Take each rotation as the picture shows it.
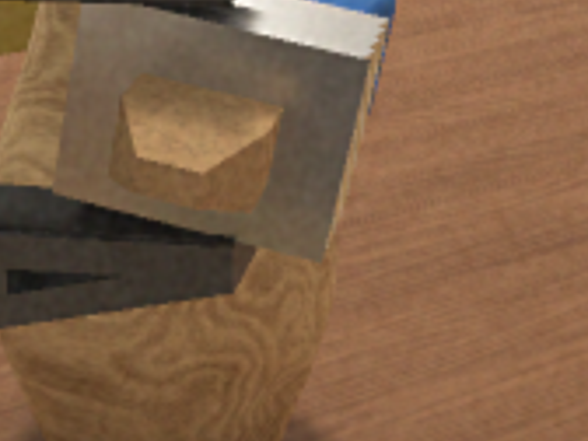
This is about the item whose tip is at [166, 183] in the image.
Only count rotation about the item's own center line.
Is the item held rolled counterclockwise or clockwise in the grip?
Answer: clockwise
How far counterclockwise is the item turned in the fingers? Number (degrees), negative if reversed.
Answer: -11.8
